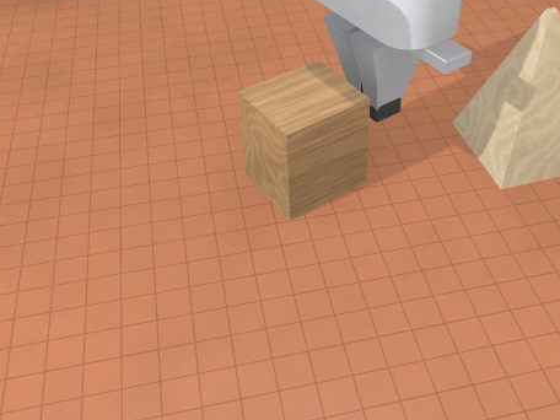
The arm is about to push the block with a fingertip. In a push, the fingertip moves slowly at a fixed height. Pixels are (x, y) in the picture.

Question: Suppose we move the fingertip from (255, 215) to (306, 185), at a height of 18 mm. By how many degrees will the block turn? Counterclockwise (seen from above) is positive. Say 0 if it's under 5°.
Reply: 15
